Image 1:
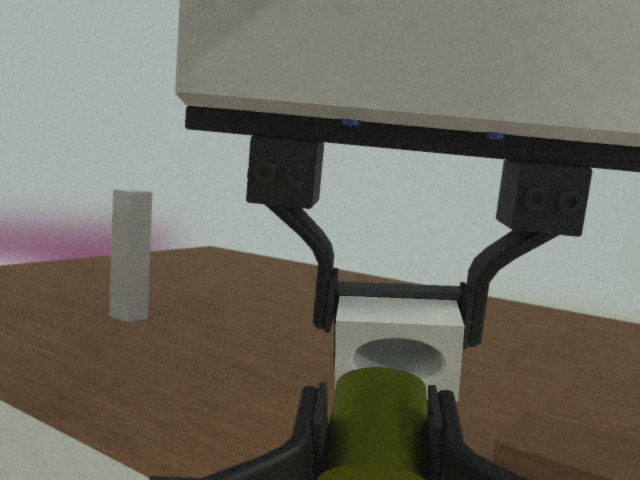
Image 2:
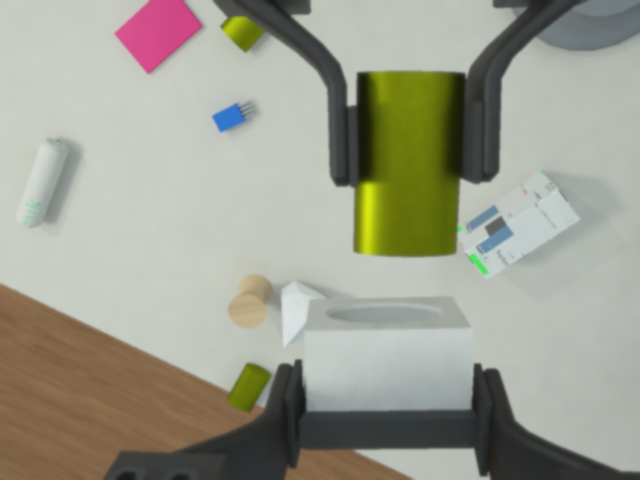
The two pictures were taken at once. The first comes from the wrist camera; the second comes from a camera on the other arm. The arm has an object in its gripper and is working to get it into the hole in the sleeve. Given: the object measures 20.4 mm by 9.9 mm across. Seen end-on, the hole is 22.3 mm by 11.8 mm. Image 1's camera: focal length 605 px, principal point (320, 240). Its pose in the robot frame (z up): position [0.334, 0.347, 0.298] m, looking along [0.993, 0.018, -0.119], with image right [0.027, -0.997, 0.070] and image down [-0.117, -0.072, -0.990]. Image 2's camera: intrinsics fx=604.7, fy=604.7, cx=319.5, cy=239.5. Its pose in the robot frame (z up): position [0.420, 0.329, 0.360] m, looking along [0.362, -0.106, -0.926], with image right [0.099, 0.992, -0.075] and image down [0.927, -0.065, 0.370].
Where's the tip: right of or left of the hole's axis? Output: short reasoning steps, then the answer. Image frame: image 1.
Tip at (380, 386), hole at (397, 361)
Gap along the axis ≈ 12.4 mm
Pushed straight in, it lands at (380, 360)
Its miss has a component of 17.0 px left
Scale that way ≈ 4.07 px/mm
Offset = 17.0 / 4.07 = 4.2 mm
Final answer: left
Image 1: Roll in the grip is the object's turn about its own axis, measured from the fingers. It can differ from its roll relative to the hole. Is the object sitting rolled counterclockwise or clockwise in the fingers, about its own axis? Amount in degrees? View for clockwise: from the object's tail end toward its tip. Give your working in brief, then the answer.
Across its tip, its midline runs from (337, 384) to (425, 388)
Square in the fingers, that would run from (337, 384) to (425, 388)
So it's rolled about 0°
Final answer: 0 degrees
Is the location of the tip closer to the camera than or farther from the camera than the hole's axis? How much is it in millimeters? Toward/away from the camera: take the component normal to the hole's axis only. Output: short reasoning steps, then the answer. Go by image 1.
Image 1: tip at (380, 386), hole at (397, 361)
Image 2: tip at (404, 251), hole at (384, 312)
Let g be the gap along the axis, d the offset away from image 1's camera, and s the offset to the right in image 1
s ≈ -4.2 mm
In image 1 it looks 5.5 mm out along the axis: 0.47 g + 0.88 d + 0.03 s = 5.5
In image 2 it looks 11.8 mm out along the axis: 0.95 g + 0.31 d - 0.04 s = 11.8
Solving: g = 12.3 mm, d = -0.2 mm
Final answer: 0.2 mm closer
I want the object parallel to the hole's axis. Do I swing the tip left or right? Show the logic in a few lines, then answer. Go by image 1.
Tip at (380, 386)
30 mm back along its center line: (374, 472)
If it were straight, that would be at (381, 473)
The difference has a component of 6.6 px left
At about 5.56 px/mm, that's 6.6 / 5.56 = 1.2 mm
Its tail end leans asin(1.2 / 30) = 2° that way, so its tip points right
Final answer: left
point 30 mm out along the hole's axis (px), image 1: (402, 433)
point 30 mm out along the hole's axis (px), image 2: (382, 162)
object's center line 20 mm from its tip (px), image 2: (408, 149)
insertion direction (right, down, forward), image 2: [0.03, 0.98, 0.19]
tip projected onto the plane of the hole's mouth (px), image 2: (404, 312)
